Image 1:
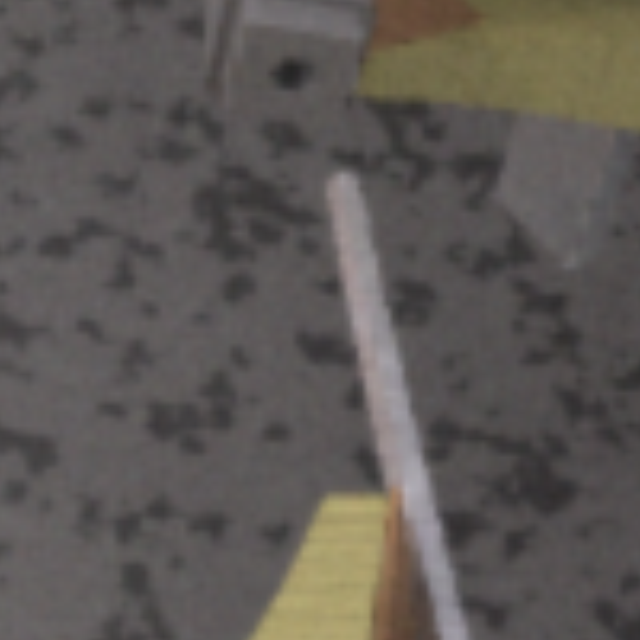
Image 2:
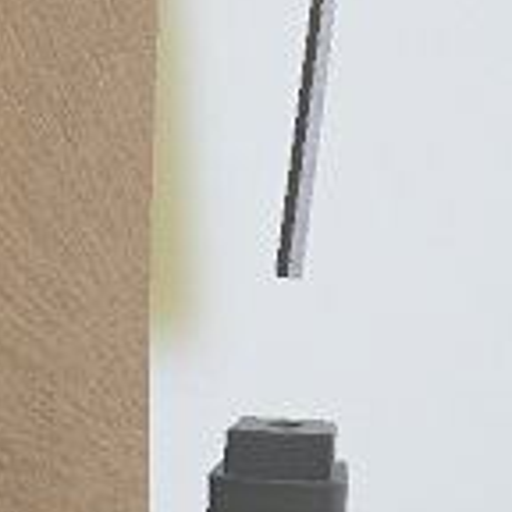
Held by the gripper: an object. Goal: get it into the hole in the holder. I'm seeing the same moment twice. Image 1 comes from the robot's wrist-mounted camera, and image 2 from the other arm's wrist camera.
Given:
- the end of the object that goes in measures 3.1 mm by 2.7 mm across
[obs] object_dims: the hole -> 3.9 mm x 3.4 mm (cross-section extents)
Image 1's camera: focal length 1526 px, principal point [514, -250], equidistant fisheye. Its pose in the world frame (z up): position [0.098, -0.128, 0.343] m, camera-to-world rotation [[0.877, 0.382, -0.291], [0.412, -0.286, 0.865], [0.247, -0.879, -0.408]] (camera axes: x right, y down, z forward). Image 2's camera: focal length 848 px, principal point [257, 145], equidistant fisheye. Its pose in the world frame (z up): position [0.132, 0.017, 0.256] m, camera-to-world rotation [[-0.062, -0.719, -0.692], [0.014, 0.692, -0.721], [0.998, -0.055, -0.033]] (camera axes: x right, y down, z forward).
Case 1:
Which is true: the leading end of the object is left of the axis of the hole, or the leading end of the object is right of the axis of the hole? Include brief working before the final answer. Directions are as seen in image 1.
Tip at [343, 185], hole at [293, 77]
Gap along the axis ≈ 15.6 mm
Pushed straight in, it lands at [327, 84]
Its miss has a component of 33.3 px right
Scale that way ≈ 10.64 px/mm
Offset = 33.3 / 10.64 = 3.1 mm
So: right
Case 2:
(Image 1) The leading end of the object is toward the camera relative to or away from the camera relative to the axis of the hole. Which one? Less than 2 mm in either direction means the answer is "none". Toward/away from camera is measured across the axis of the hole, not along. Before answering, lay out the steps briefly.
Image 1: tip at [343, 185], hole at [293, 77]
Image 2: tip at [288, 278], hole at [284, 424]
Let g be the gap along the axis, d the offset away from image 1's camera, and s the offset to the right in image 1
s ≈ 3.1 mm
In image 1 it looks 9.7 mm out along the axis: 0.56 g + 0.83 d - 0.02 s = 9.7
In image 2 it looks 15.1 mm out along the axis: 0.99 g - 0.04 d - 0.13 s = 15.1
Solving: g = 15.7 mm, d = 1.2 mm
So: none
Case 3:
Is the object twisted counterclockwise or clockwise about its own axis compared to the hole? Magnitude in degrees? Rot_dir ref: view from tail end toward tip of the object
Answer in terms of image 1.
Unclear from this view: probably between 12° clockwise and 33° counterclockwise. I'd look again from closer, or from another side.
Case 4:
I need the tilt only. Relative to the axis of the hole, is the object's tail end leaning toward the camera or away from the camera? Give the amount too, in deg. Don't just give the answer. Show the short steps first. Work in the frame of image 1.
If it were straight, the object would be seen about 38° from end-on
It's seen about 33° from end-on
Its tail end leans 38 - 33 = 5° toward the camera, so its tip points away from the camera
So: toward, 5°
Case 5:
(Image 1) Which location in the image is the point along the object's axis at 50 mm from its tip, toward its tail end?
[441, 627]
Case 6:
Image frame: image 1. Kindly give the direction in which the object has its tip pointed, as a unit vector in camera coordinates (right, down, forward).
[-0.21, -0.28, 0.94]
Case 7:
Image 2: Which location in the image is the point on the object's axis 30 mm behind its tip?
[323, 3]
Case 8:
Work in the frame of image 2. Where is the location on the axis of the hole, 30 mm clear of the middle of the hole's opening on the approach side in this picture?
[297, 147]
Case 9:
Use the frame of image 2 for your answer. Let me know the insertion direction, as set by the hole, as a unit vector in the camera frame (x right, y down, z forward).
[-0.05, 0.98, -0.19]
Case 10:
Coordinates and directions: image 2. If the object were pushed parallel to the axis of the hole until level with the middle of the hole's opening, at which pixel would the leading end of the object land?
[280, 428]
